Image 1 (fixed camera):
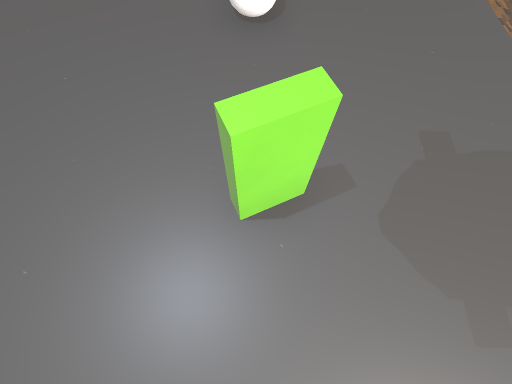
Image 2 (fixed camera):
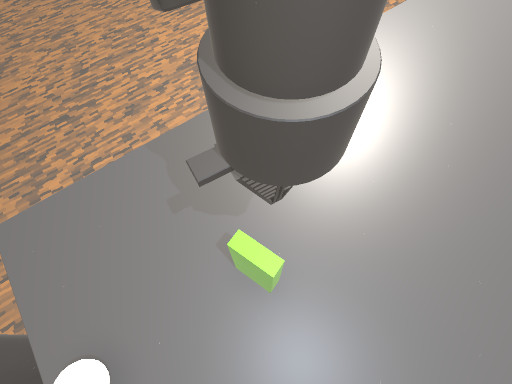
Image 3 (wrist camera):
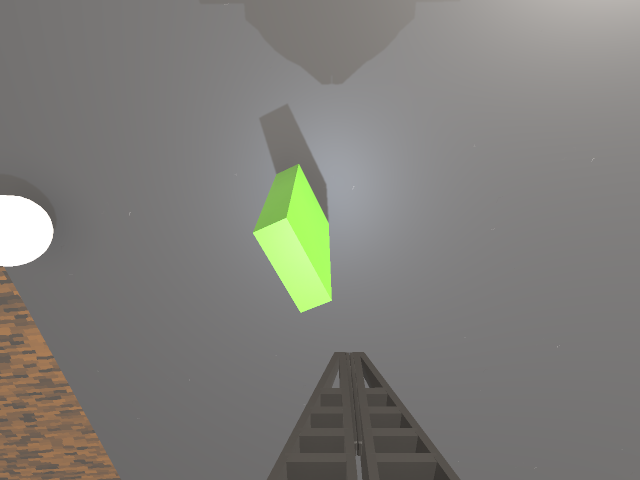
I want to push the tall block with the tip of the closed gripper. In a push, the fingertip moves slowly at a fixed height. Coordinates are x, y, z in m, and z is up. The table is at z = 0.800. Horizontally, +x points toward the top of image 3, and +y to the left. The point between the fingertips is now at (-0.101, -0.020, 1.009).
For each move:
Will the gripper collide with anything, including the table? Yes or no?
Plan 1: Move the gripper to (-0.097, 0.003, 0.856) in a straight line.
Yes
